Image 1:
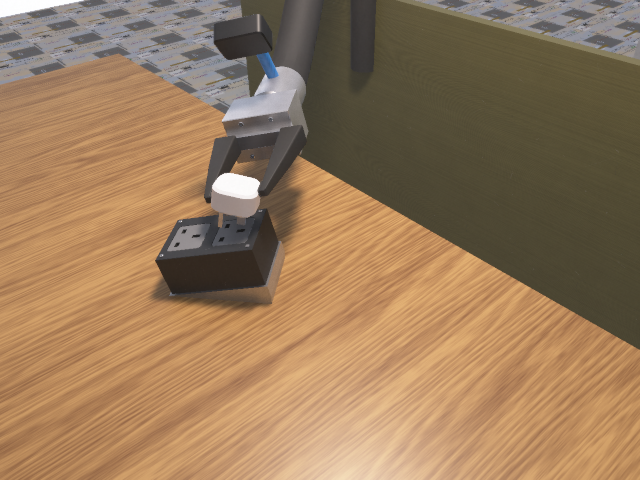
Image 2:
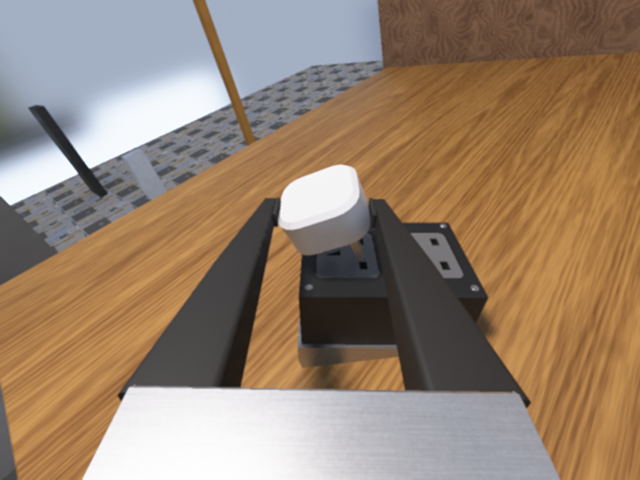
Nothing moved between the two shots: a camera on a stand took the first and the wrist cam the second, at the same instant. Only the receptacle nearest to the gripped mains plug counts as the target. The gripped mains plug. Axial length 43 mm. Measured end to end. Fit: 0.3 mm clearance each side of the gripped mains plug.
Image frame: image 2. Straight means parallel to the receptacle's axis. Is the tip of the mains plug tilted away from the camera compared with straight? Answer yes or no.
yes

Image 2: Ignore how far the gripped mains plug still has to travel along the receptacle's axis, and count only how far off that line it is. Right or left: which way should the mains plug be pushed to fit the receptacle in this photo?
It should be pushed to the right.

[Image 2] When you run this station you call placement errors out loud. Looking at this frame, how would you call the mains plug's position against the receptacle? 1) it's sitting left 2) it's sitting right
1

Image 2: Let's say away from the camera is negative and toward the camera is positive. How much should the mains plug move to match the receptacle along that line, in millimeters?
-4 mm

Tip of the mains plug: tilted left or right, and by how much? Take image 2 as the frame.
Right by 22.1°
